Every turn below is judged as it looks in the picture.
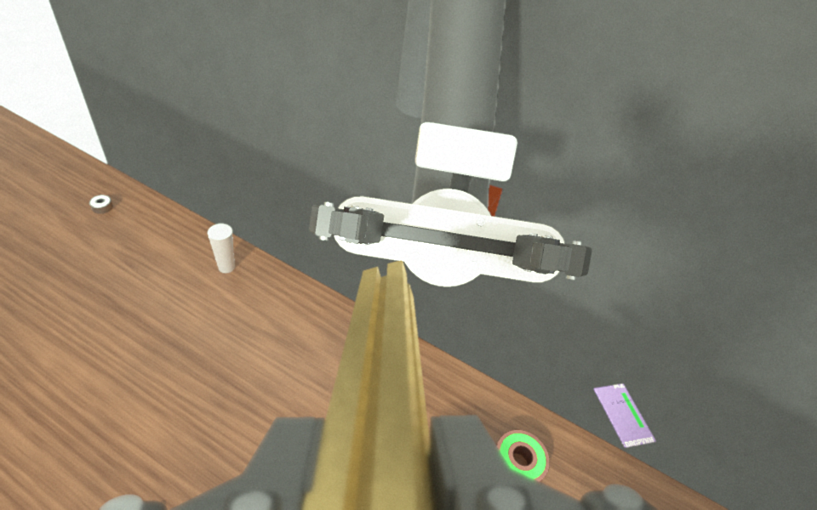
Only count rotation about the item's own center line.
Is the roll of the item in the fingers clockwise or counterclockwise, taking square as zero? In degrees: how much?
18 degrees counterclockwise
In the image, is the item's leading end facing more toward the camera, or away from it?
Away
